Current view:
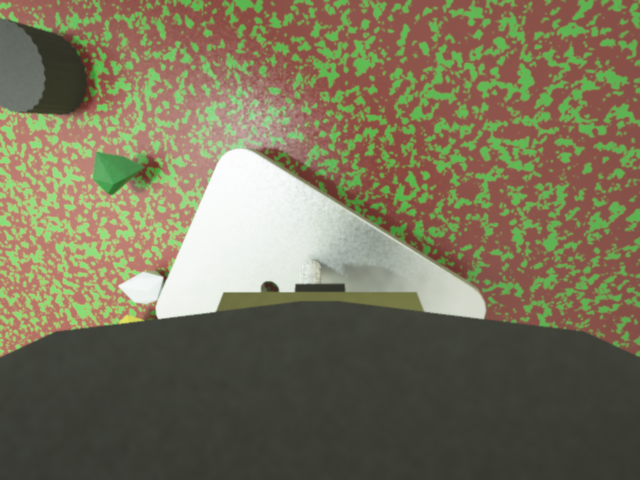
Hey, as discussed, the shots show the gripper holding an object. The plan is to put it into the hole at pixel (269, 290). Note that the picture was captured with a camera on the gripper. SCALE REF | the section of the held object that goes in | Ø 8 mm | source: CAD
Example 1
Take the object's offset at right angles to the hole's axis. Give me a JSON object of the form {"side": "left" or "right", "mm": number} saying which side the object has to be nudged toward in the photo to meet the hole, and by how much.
{"side": "left", "mm": 18.3}
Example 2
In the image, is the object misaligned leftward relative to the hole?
No
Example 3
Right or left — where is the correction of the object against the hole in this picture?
Left
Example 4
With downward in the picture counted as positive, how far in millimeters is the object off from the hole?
-11.9 mm
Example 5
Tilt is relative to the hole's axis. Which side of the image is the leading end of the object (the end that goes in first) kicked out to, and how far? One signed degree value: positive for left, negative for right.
11.2°
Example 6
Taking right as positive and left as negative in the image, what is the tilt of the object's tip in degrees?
-11.2°
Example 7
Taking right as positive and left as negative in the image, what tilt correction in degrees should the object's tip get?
11.2°
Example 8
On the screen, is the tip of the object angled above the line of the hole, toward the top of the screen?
Yes
